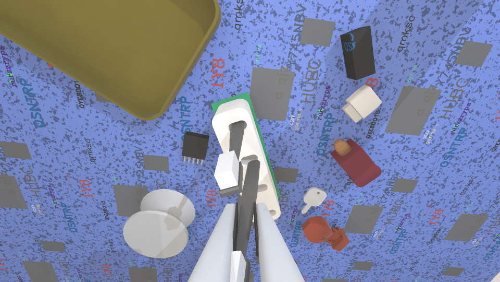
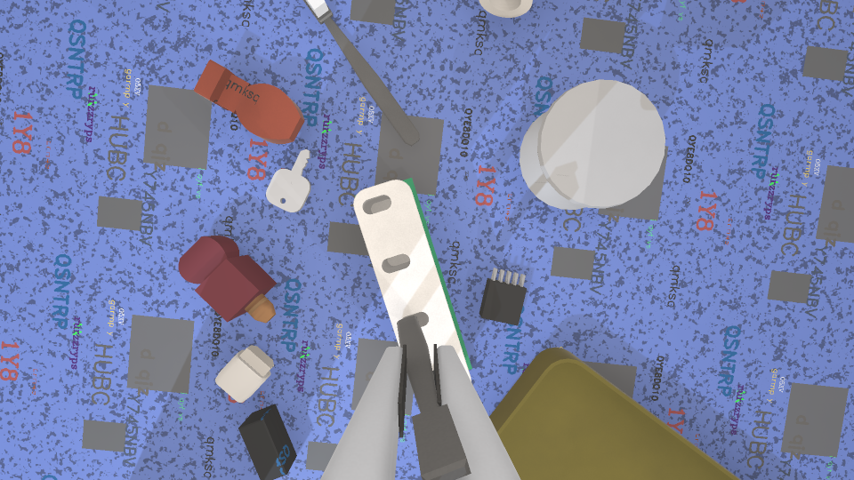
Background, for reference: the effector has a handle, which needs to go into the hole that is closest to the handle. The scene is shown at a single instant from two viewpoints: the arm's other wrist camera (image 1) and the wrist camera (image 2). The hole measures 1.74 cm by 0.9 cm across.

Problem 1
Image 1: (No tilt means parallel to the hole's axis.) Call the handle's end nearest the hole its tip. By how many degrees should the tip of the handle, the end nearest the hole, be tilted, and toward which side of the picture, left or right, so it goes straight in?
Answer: 6° to the left
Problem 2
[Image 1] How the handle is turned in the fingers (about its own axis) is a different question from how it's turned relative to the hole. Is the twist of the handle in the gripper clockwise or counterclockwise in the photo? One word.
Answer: counterclockwise
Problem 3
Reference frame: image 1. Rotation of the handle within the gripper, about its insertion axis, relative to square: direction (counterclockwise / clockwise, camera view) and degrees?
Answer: counterclockwise, 15°
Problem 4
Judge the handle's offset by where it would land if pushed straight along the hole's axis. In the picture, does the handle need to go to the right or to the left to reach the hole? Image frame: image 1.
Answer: It needs to go to the left.
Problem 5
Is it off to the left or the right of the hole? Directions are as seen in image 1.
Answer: right
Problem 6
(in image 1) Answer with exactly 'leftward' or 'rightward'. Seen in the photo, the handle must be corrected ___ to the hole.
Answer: leftward
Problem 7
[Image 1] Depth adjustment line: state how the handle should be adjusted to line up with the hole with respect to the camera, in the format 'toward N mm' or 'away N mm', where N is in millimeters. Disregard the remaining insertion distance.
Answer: toward 1.6 mm
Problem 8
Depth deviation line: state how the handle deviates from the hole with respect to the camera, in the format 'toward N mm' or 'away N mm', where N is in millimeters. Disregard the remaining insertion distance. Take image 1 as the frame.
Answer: away 1.6 mm
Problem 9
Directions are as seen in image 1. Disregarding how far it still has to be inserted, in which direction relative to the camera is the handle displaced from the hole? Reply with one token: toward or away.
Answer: away
